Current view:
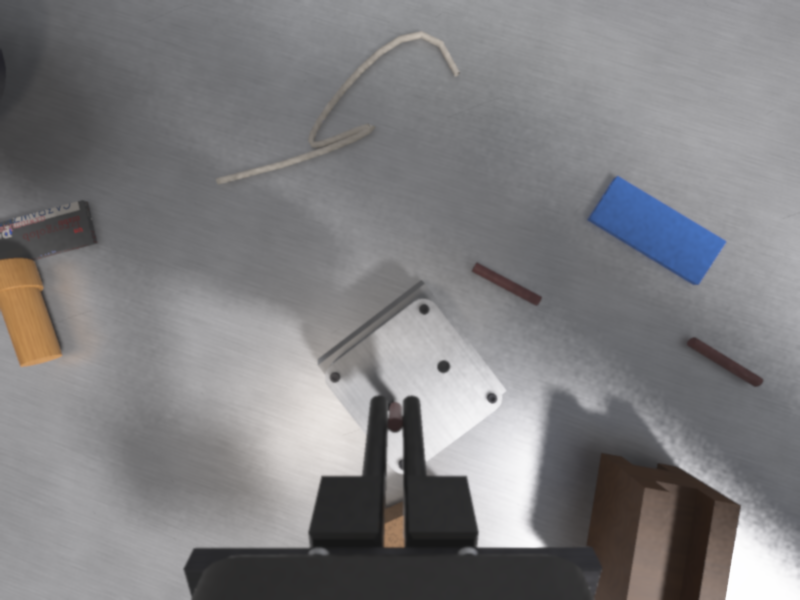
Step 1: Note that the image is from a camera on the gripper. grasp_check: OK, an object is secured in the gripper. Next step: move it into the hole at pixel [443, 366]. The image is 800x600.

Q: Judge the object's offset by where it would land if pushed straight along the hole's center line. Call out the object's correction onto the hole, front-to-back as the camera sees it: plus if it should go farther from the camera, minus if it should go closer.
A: -13 mm
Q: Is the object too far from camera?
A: Yes
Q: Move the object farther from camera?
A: No
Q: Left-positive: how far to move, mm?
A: -25 mm
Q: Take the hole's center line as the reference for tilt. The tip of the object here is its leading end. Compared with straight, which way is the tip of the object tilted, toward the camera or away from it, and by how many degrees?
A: Away from the camera, 9.2°
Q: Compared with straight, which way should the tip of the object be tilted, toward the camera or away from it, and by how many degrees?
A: Toward the camera, 9.2°
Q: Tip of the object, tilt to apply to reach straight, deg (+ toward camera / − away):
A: 9.2°
